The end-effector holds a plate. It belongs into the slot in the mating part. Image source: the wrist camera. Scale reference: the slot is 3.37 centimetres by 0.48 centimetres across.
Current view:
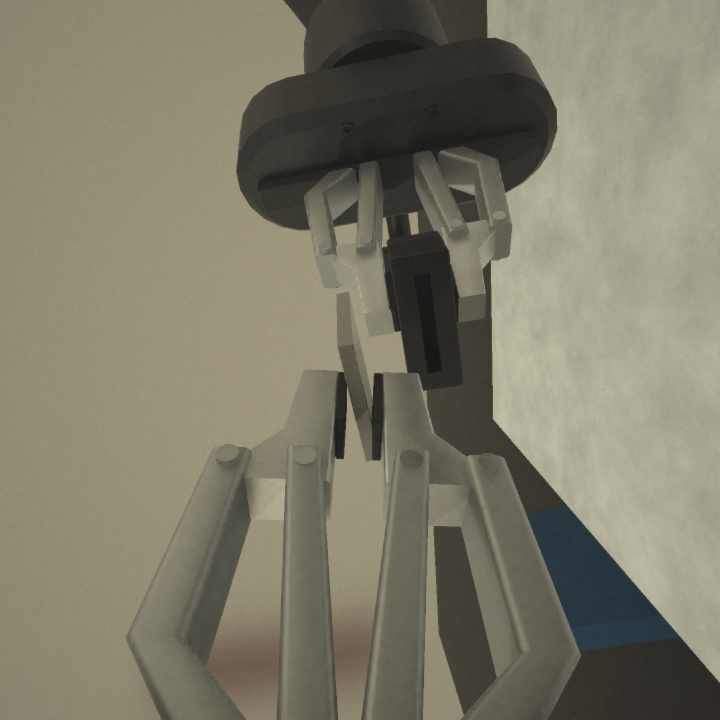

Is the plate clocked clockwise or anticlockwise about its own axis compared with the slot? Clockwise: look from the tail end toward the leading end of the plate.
anticlockwise
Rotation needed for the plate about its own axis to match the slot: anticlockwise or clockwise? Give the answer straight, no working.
clockwise
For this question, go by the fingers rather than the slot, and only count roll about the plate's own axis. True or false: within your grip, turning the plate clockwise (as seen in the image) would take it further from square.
False
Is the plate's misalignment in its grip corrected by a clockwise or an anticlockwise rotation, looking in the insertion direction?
Clockwise
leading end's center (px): [354, 343]
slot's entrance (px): [428, 325]
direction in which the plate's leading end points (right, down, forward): [-0.04, -0.42, 0.91]
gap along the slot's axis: 9.2 mm
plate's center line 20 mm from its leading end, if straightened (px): [353, 374]
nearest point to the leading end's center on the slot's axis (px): [432, 337]
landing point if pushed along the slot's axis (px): [354, 331]
